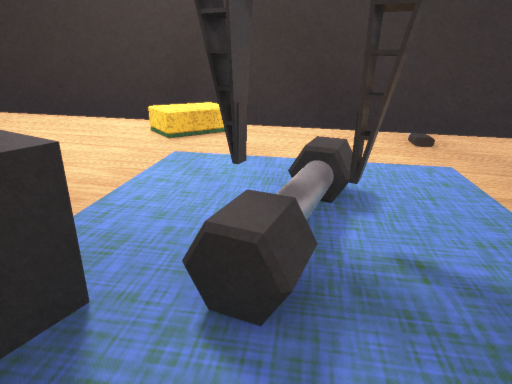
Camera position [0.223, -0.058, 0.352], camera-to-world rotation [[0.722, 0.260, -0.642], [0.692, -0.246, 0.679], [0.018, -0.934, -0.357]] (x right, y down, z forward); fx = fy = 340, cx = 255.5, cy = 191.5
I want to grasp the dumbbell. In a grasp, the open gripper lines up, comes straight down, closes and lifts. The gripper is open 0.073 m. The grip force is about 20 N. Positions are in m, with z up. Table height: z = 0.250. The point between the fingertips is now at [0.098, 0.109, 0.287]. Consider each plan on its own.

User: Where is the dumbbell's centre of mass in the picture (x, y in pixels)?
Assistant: [299, 197]

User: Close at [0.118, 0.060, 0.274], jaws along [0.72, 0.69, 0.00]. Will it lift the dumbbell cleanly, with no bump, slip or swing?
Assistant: No

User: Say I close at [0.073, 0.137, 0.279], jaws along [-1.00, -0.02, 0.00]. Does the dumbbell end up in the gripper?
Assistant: No.

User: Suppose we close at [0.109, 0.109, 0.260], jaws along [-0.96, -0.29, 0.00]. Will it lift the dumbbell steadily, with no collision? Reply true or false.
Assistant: true

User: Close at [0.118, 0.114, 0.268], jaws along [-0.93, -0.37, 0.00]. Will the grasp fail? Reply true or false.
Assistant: false

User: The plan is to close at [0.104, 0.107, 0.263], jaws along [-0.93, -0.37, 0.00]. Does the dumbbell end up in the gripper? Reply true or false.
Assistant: true

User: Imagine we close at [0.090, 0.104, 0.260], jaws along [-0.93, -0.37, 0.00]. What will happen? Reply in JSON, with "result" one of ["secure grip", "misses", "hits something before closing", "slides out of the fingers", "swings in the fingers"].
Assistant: {"result": "secure grip"}
